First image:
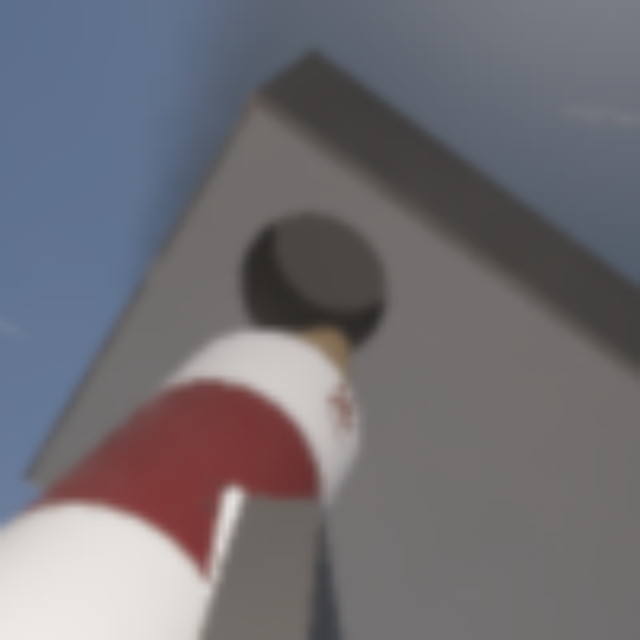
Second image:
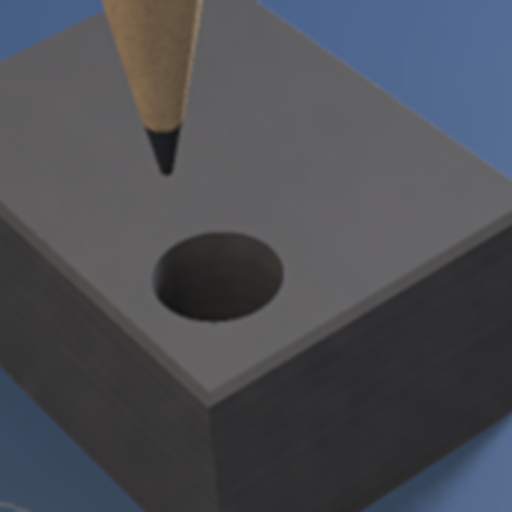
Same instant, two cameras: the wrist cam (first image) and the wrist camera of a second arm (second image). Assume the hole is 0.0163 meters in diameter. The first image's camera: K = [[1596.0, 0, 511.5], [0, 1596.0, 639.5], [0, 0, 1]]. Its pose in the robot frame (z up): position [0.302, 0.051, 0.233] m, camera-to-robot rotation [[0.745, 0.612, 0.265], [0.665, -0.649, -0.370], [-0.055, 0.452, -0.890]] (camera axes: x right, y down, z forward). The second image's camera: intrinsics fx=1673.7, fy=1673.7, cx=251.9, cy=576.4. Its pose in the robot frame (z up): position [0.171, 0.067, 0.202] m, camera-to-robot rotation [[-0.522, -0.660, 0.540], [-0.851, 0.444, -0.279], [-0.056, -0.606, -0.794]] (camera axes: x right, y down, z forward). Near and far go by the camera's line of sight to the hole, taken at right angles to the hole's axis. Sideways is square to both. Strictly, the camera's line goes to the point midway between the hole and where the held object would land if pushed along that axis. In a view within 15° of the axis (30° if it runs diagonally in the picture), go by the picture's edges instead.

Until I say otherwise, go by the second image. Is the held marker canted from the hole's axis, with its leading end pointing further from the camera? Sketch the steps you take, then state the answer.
If it were straight, the held marker would be seen about 51° from end-on
It's seen about 48° from end-on
Its back end leans 51 - 48 = 3° nearer to the camera, so its leading end points further from the camera
Answer: Yes
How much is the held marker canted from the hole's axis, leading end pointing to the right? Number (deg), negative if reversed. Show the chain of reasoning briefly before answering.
Leading end at [166, 171]
10 mm back along its center line: [161, 103]
If it were straight, that would be at [158, 100]
The difference has a component of 2.7 px to the right
At about 8.96 px/mm, that's 2.7 / 8.96 = 0.3 mm
Its back end leans asin(0.3 / 10) = 2° that way, so its leading end points to the left
Answer: -2
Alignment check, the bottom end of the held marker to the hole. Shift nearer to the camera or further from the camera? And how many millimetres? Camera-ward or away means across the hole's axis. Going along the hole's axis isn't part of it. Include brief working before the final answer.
The second image: leading end at [166, 171], hole at [217, 276]
The first image: leading end at [343, 333], hole at [313, 288]
Let g be the gap along the axis, d the offset away from the second image's camera, and s the offset to the right in the second image
s ≈ -4.7 mm
In the second image it looks 12.5 mm out along the axis: 0.74 g + 0.67 d + 0.01 s = 12.5
In the first image it looks 4.9 mm across the axis (right is positive): 0.84 d - 0.55 s = 4.9
Solving: g = 14.5 mm, d = 2.8 mm
Answer: 2.8 mm nearer
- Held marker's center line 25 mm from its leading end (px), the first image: [285, 401]
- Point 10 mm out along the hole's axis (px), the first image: [297, 312]
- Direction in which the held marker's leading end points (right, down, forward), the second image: [0.02, 0.56, 0.83]
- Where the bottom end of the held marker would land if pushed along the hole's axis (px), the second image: [178, 264]
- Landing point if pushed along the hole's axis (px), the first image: [363, 295]
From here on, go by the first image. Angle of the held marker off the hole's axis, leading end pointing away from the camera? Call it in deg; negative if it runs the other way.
1
